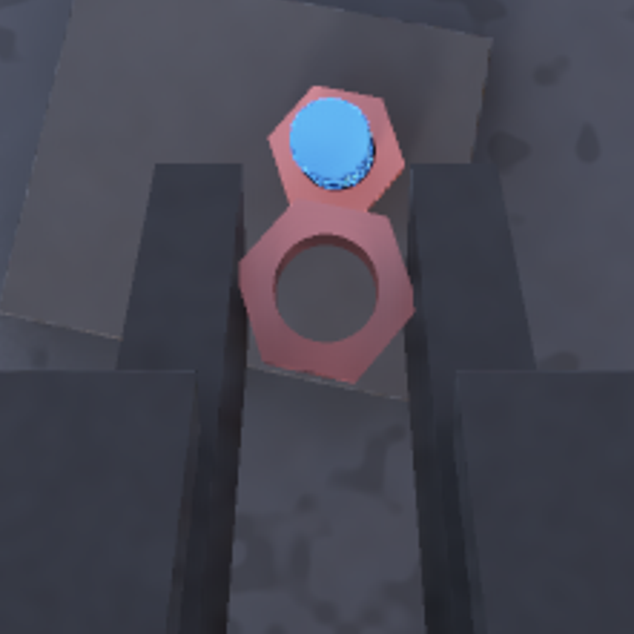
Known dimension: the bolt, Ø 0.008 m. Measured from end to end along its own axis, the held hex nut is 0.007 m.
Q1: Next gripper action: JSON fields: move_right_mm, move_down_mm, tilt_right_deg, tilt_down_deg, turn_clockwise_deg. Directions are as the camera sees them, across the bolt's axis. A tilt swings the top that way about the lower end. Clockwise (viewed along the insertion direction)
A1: {"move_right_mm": -0.2, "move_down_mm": -14.2, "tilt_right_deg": -3, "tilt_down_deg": 7, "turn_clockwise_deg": 0}
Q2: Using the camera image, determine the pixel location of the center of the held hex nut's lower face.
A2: [326, 295]
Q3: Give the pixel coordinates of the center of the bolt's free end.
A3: [330, 138]
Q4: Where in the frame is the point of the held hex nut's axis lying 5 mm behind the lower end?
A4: [326, 289]
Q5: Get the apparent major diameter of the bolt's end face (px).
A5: 81
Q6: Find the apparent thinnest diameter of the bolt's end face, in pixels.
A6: 80
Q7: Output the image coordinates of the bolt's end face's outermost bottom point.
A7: [330, 178]
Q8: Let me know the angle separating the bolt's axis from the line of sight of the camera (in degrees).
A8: 6
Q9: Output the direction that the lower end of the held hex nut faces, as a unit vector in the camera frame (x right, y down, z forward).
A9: [0.00, 0.32, 0.95]
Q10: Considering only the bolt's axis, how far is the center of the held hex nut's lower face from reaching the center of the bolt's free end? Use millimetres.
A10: Can't tell exactly when looking along the axis: probably 8 to 20 mm. A side view would help.
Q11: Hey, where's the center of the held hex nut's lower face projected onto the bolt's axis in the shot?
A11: [324, 125]
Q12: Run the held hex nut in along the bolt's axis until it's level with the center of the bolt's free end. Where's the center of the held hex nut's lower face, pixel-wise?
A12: [331, 292]
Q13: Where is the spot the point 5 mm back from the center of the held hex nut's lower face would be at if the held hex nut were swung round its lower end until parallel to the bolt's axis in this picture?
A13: [323, 297]
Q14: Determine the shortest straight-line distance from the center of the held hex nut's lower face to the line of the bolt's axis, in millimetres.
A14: 14
